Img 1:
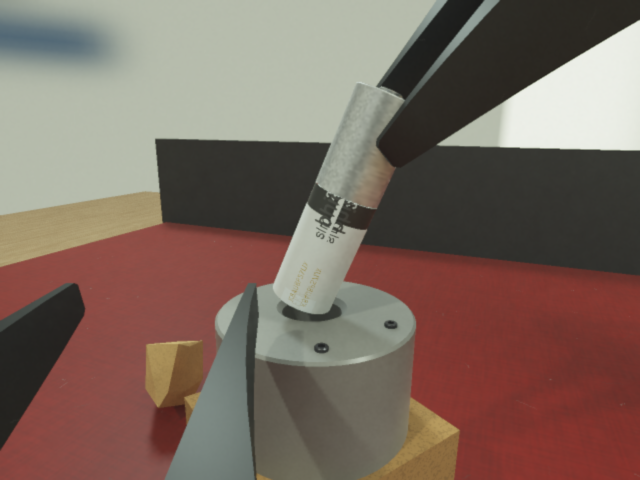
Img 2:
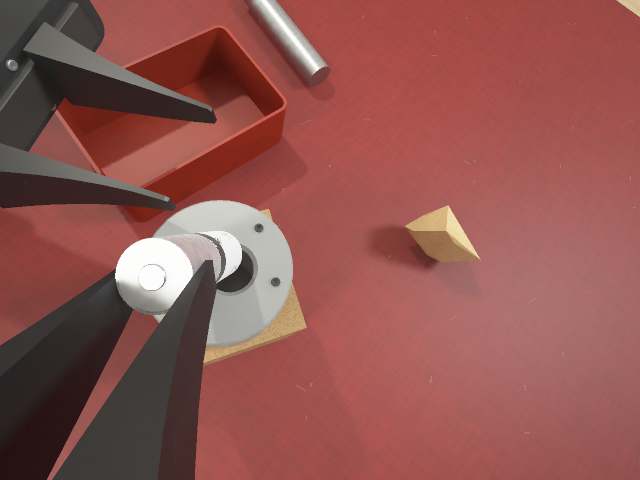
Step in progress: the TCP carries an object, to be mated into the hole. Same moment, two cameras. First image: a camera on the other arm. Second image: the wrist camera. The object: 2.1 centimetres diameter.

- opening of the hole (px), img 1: (312, 306)
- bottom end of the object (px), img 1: (301, 297)
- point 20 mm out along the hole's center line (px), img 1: (312, 252)
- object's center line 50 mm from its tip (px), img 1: (361, 159)
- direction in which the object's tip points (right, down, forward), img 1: [-0.38, 0.87, 0.30]
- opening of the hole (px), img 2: (230, 268)
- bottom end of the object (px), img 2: (218, 254)
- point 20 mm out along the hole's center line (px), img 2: (228, 257)
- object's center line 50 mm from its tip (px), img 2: (179, 267)
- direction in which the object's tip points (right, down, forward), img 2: [0.00, -0.03, 1.00]
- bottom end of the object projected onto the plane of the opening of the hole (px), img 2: (219, 257)
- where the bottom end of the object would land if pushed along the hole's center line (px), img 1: (301, 313)
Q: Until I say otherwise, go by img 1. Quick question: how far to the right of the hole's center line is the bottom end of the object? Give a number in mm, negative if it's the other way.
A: -4
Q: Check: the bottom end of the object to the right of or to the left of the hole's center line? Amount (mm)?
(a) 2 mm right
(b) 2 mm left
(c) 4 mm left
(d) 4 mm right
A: c
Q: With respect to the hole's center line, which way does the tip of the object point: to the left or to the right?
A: left
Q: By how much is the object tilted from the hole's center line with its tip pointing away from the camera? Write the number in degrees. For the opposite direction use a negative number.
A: +4
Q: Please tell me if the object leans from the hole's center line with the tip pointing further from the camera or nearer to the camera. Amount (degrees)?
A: further, 4 deg
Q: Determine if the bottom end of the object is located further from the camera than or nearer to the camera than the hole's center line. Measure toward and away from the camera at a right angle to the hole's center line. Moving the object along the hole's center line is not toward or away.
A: nearer
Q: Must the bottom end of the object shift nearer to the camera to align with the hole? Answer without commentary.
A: no
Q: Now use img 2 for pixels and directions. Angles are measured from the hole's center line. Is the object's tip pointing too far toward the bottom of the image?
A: No
